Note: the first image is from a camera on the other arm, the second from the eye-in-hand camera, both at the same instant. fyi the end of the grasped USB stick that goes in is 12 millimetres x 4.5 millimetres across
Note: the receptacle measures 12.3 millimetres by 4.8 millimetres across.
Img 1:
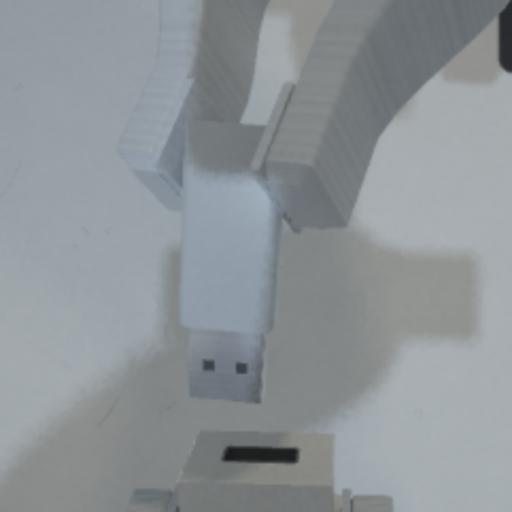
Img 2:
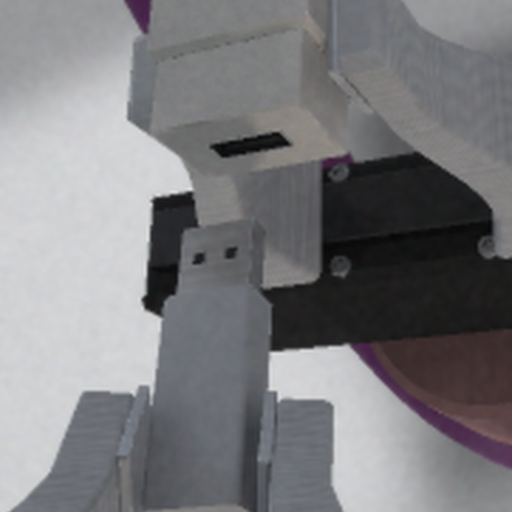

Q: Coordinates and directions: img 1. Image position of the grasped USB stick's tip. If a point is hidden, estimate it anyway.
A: (226, 396)
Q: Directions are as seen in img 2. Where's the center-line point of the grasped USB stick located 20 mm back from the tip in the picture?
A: (214, 351)
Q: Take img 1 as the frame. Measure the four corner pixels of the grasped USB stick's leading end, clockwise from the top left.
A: (193, 388), (265, 395), (260, 404), (186, 397)
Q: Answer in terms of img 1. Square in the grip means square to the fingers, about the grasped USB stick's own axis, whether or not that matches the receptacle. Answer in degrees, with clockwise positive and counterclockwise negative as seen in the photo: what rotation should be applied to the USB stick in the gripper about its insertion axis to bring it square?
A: +23°
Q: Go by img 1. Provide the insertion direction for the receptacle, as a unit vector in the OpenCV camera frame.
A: [-0.02, 0.93, 0.36]
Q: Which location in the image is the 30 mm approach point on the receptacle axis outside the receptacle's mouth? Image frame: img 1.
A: (257, 287)
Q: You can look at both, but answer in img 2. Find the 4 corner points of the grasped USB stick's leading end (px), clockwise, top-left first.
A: (182, 229), (253, 216), (266, 229), (196, 242)
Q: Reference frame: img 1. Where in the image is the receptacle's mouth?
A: (261, 454)
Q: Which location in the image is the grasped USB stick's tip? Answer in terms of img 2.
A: (224, 229)
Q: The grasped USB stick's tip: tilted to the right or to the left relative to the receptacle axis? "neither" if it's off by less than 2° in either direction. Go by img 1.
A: Left
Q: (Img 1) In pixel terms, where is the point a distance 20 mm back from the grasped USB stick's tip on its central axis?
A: (231, 275)
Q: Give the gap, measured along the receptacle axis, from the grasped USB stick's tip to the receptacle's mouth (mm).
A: 12.3 mm
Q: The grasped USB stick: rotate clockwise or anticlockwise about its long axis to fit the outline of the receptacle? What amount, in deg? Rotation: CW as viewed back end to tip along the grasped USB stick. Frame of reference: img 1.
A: Anticlockwise, 2°
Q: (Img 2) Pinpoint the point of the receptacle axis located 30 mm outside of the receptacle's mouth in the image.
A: (237, 332)
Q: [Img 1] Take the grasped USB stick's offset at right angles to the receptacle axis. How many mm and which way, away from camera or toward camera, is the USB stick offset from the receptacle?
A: 2.1 mm toward the camera.
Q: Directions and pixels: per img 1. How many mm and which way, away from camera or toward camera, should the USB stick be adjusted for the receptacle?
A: 2.1 mm away from the camera.
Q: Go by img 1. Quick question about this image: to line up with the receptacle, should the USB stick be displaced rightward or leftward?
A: It should be displaced rightward.
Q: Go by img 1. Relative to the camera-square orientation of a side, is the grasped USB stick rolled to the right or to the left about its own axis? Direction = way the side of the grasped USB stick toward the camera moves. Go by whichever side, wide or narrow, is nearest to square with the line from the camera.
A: Left
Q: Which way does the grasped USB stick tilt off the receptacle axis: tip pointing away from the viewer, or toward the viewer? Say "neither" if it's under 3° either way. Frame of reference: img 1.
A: Toward
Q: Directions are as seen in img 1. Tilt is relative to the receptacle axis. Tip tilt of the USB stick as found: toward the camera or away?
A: As found, the tip is tilted 5° toward the camera.
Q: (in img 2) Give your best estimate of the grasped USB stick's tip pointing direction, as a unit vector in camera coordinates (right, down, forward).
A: [0.03, -0.84, 0.55]
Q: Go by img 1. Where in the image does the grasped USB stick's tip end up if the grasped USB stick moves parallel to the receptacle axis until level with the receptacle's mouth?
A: (229, 462)
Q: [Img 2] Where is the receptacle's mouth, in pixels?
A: (249, 145)
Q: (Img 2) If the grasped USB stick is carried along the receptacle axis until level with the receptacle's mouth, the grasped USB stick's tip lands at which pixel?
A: (229, 158)
